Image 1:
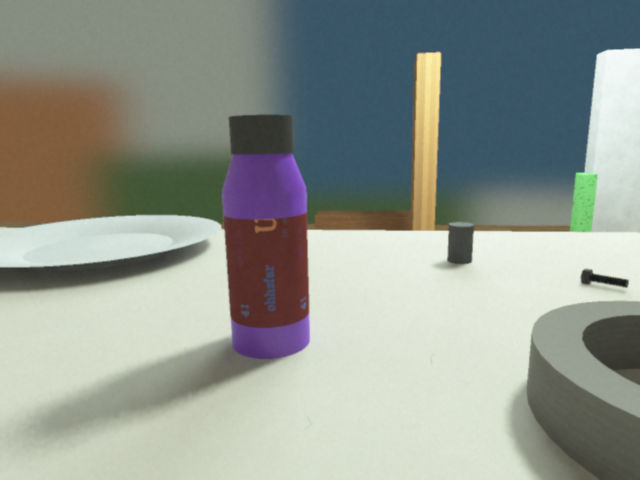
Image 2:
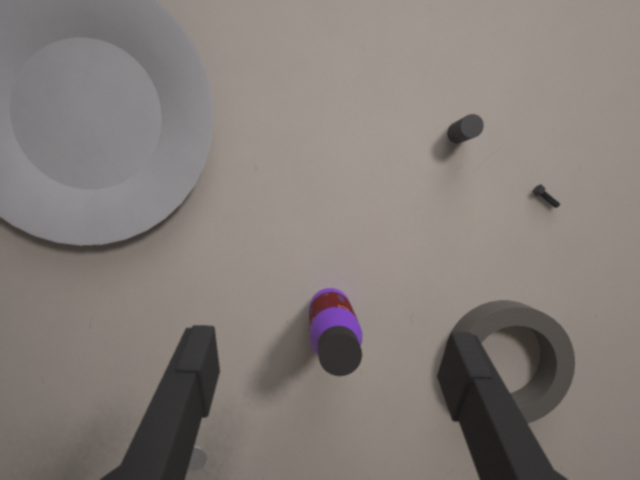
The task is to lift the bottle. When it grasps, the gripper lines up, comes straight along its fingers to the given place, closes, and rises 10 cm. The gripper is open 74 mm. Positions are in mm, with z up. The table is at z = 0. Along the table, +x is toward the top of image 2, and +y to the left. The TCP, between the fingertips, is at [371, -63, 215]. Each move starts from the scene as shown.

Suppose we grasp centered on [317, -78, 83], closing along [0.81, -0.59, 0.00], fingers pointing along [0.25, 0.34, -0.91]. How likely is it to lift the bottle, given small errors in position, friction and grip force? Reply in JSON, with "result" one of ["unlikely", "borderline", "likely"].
{"result": "likely"}

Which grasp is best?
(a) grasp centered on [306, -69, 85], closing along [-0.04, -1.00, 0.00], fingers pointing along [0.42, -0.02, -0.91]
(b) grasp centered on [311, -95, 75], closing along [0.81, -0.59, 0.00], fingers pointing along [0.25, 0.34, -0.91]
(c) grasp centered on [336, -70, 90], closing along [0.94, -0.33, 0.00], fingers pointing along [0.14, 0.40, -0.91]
(c)

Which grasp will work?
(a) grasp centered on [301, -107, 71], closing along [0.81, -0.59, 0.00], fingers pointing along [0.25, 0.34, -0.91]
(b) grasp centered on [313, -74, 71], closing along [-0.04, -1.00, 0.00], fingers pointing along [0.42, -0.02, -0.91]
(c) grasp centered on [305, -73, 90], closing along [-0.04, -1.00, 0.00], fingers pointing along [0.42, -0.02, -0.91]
(b)

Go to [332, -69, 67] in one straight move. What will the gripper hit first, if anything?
Nothing

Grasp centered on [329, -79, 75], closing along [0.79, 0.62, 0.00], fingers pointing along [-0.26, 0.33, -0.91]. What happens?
It's held firmly, and lifts cleanly.
